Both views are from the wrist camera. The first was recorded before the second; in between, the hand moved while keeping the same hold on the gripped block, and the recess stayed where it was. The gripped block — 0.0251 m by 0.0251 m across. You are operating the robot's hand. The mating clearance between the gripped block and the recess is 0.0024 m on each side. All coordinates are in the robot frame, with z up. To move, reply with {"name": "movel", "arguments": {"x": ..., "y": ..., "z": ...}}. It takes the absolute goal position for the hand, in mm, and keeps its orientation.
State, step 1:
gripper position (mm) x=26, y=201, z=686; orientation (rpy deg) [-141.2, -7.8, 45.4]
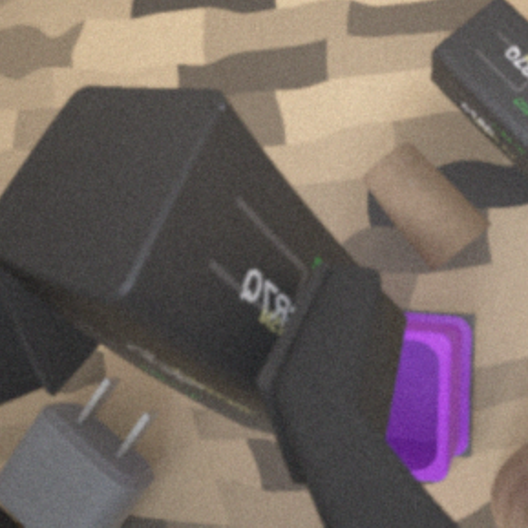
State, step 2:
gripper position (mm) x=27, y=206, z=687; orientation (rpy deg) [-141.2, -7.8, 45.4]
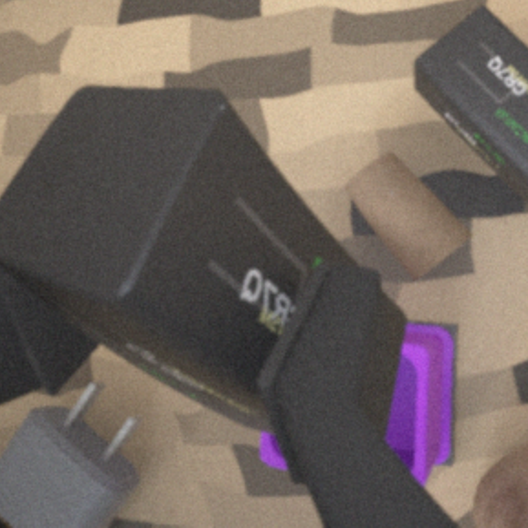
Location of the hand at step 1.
x=26, y=201, z=686

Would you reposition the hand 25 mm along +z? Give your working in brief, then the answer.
Now at x=27, y=206, z=687
Move by x=0, y=0, z=25
x: 27 + 0 = 27
y: 206 + 0 = 206
z: 687 + 25 = 712
So: {"name": "movel", "arguments": {"x": 27, "y": 206, "z": 712}}
